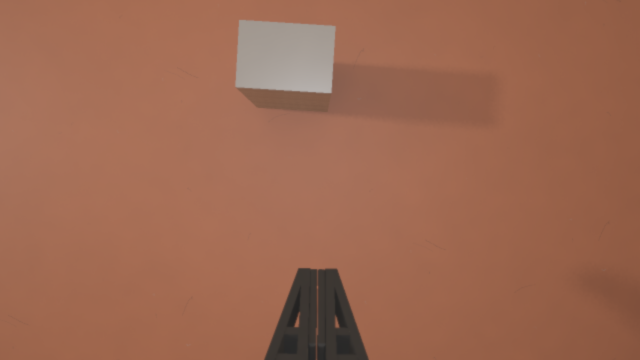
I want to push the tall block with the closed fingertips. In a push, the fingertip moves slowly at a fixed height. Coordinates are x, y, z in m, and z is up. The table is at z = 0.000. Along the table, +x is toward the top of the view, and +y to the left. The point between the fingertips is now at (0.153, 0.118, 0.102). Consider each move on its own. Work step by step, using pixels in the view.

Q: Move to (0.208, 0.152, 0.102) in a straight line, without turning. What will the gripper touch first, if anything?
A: Path of the gripper's tip: (317, 278) to (200, 91)
Height above the table: 0.102 m to 0.102 m
Nothing is in the way.
Answer: Nothing

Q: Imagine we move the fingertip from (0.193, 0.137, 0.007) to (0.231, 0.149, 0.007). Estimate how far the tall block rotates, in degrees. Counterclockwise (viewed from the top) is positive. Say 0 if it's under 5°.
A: Center of mass: (290, 73)
Path: (278, 151) to (252, 74)
Looking along the push, its line passes 0.017 m left of the center of mass.
Pushing on the left turns it clockwise.
Answer: -42

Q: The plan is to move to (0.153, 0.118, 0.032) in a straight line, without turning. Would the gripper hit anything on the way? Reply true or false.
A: Path of the gripper's tip: (317, 278) to (317, 241)
Height above the table: 0.102 m to 0.032 m
Nothing is in the way.
Answer: false
